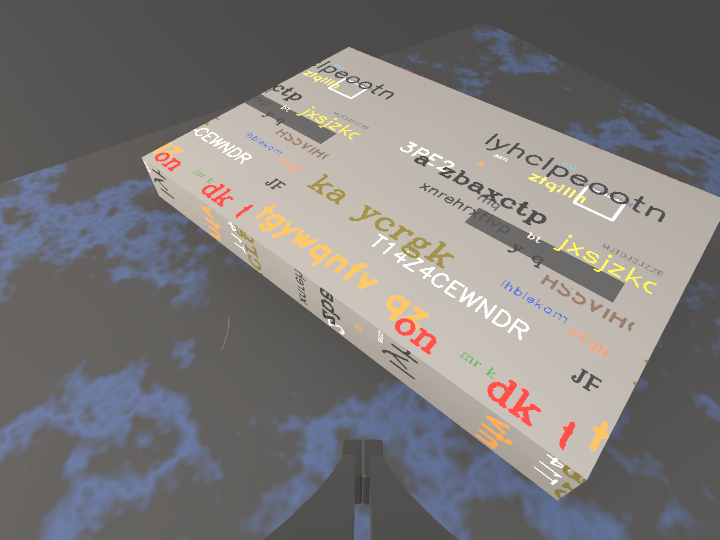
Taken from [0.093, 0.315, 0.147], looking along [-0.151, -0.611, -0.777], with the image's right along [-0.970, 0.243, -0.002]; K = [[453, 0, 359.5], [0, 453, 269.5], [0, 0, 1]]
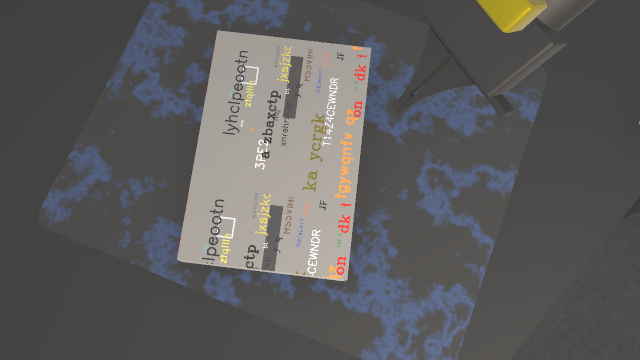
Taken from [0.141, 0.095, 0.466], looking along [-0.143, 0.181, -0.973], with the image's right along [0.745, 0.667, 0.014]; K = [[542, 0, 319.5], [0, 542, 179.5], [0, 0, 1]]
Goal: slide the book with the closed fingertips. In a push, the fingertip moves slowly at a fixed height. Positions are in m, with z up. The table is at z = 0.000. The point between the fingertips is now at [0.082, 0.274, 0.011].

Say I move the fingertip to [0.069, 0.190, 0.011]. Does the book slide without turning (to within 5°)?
No

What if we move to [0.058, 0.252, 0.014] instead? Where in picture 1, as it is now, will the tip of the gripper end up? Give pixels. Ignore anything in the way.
[418, 361]
